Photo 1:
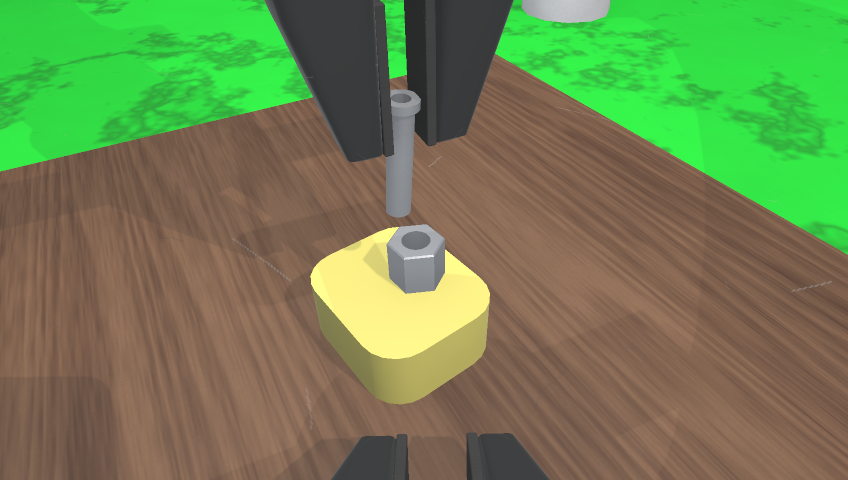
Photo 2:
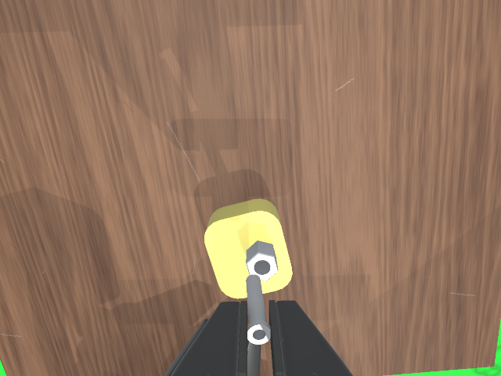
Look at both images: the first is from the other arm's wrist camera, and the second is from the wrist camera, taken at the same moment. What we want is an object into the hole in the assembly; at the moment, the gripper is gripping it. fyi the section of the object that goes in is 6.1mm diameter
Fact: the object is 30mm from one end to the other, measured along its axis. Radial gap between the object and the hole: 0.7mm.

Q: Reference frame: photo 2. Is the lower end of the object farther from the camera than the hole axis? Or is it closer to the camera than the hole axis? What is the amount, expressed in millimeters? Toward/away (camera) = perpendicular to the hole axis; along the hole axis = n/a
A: 0.5 mm closer

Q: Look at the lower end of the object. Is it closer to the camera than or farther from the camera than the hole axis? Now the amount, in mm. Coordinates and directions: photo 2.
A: 0.5 mm closer

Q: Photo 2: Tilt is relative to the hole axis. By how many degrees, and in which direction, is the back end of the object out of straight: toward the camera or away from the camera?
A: 3°, away from the camera

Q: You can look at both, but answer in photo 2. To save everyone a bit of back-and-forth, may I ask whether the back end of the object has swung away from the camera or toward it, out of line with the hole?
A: Away

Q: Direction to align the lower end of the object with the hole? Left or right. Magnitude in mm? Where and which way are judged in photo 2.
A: 4.2 mm right

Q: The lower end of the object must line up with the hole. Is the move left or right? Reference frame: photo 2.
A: Right
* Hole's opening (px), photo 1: (415, 240)
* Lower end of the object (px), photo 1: (398, 209)
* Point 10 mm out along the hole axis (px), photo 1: (414, 209)
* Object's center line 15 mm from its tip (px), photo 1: (399, 157)
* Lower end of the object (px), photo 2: (253, 280)
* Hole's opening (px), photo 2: (262, 267)
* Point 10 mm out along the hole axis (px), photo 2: (263, 279)
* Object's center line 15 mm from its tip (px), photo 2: (255, 304)
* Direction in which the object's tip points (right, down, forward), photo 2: [-0.06, -0.33, 0.94]
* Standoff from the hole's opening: 11.0 mm
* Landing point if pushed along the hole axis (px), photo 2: (253, 266)
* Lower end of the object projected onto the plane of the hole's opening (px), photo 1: (400, 243)
